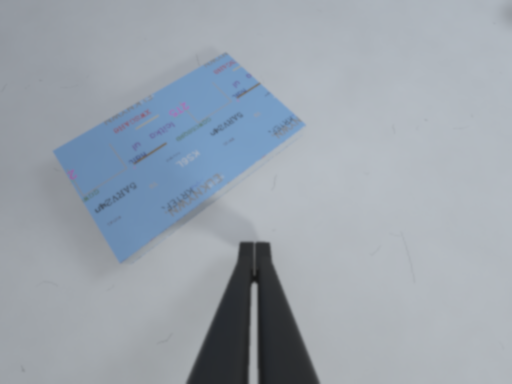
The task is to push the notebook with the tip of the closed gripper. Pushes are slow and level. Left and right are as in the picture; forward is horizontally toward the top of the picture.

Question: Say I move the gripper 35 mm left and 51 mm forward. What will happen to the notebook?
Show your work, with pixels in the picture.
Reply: The push goes from (254, 248) to (201, 169).
In the picture, it goes mostly up.
The center of mass is at (185, 142).
The push's line passes through the center of mass.
Pushing up, through the center of mass, slides it with almost no turn.
Answer: It slides along with almost no turn.

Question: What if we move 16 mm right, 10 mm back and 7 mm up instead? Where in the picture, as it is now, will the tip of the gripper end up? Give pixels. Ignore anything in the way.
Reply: (284, 266)
